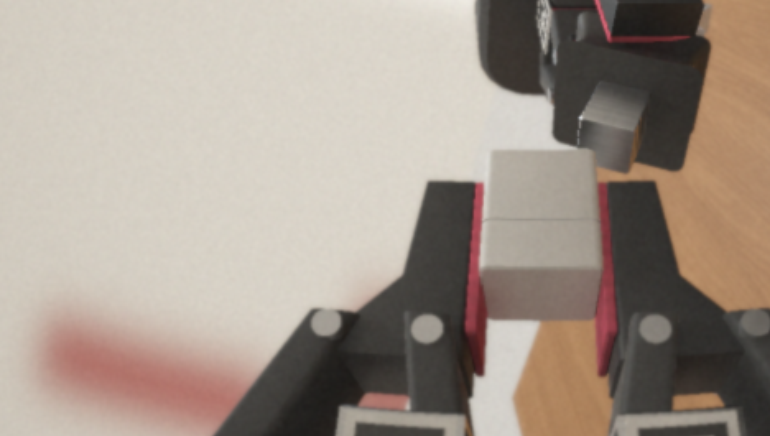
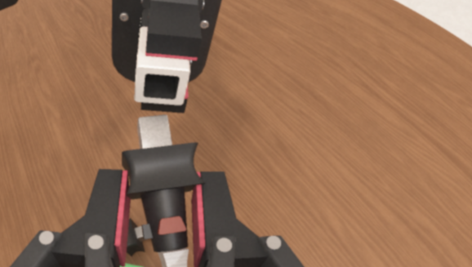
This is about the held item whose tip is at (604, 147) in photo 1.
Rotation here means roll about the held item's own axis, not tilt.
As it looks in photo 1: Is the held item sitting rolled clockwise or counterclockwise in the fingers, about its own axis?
counterclockwise
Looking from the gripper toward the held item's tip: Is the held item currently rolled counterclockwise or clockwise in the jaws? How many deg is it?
6° clockwise
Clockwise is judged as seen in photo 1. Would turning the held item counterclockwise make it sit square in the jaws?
no
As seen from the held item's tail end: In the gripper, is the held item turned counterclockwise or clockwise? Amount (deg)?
6° clockwise
